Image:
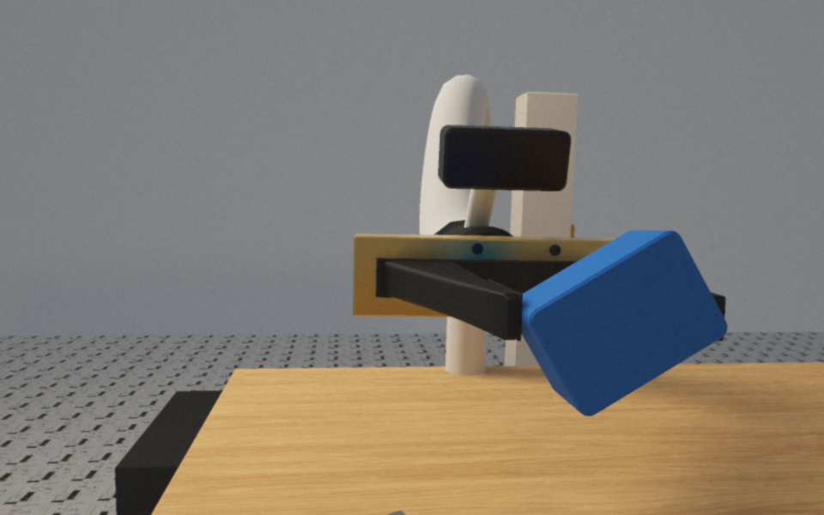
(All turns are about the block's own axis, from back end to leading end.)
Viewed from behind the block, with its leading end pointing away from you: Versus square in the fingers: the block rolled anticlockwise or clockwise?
clockwise
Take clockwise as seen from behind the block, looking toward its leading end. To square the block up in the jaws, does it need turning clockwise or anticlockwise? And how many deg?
anticlockwise, 31°
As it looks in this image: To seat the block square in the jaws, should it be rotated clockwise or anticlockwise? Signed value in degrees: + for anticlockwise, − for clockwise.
-31
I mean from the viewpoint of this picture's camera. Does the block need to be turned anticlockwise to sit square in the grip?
no
